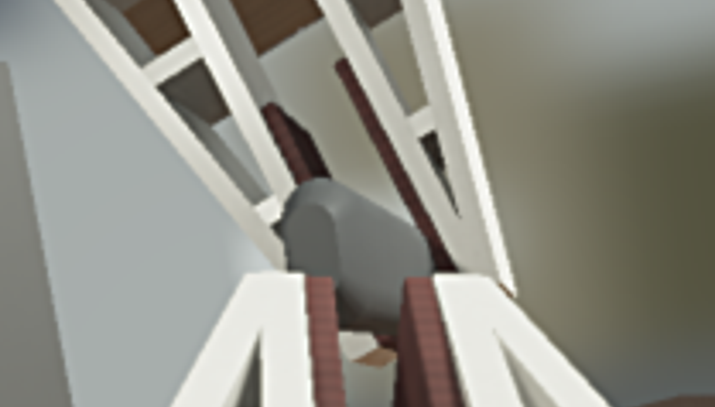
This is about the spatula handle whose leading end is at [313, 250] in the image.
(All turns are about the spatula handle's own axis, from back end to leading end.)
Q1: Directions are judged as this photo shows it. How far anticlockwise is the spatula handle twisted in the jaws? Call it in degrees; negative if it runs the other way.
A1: -20
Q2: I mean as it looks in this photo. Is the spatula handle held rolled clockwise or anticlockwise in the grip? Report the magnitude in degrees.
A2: 20° clockwise
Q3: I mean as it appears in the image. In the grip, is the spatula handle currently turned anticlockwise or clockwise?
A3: clockwise
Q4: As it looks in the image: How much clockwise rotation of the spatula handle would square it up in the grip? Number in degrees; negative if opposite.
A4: -20
